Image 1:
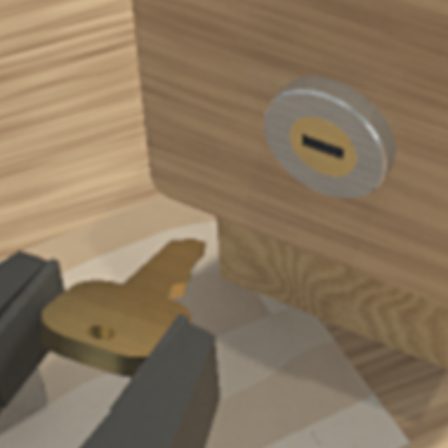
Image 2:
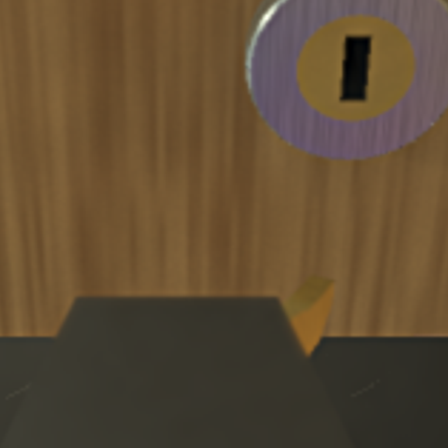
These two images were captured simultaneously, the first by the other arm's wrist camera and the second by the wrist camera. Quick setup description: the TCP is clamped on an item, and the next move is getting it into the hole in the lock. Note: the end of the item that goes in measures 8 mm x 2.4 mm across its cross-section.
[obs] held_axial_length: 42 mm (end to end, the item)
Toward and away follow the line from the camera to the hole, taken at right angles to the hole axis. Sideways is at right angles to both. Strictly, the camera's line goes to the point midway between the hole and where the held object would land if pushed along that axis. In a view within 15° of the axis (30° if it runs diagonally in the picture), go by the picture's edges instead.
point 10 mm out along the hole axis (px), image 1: (298, 180)
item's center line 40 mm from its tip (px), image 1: (94, 348)
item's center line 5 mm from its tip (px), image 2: (303, 310)
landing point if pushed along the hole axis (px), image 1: (302, 112)
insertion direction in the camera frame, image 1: [0.42, -0.62, 0.66]
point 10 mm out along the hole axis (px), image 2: (365, 111)
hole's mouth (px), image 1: (322, 146)
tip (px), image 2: (321, 288)
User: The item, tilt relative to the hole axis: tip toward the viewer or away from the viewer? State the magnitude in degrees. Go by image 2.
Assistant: away, 14°
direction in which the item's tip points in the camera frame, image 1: [0.23, -0.29, 0.93]
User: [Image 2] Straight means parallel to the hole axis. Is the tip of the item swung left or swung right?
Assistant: It's swung right.
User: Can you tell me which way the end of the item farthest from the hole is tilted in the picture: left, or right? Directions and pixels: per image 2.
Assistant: Left
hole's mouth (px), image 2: (355, 69)
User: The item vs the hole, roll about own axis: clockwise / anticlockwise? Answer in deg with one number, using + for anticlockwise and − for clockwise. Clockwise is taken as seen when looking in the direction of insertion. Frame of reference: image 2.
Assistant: 0
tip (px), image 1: (198, 246)
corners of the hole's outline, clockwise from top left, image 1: (302, 133), (344, 148), (343, 160), (302, 145)
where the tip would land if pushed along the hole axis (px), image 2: (294, 101)
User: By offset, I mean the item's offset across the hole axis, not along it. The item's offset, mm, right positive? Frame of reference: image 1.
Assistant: -6.9 mm
